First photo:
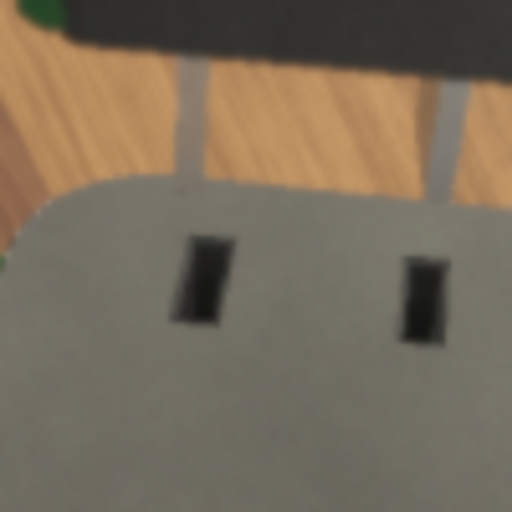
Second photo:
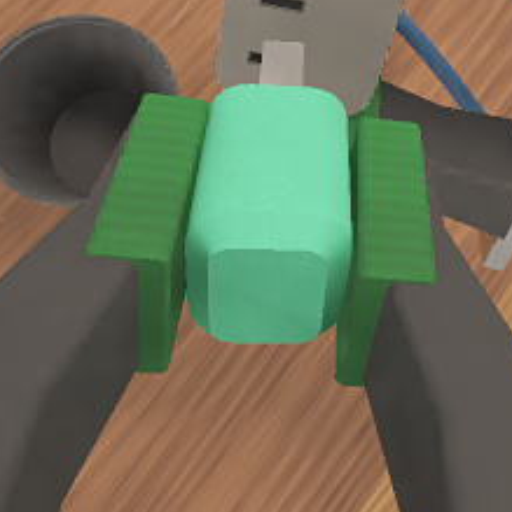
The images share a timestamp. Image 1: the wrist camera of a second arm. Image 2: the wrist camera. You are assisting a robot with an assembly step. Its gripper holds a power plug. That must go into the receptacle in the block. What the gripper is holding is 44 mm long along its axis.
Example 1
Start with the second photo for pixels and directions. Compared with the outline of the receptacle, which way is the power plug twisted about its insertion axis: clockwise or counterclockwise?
It's twisted counterclockwise.
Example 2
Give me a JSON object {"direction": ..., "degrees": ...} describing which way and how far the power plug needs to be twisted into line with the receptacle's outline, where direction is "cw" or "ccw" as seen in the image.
{"direction": "cw", "degrees": 8}
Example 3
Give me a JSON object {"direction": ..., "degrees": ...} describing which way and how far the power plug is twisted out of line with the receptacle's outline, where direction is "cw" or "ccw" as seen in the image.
{"direction": "ccw", "degrees": 8}
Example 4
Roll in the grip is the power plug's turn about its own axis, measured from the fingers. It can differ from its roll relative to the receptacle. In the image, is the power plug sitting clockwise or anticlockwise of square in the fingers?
anticlockwise
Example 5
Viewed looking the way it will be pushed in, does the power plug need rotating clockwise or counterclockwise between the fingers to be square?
clockwise
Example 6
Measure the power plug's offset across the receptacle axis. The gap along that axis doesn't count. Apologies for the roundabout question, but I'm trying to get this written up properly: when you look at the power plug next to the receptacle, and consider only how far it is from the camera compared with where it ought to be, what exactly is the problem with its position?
It's too far from the camera
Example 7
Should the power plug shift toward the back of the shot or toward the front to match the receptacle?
Toward the front
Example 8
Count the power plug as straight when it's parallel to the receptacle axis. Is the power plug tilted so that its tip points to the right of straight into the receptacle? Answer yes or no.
no
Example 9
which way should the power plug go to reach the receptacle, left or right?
left
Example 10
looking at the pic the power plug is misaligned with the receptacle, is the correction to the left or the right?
to the left
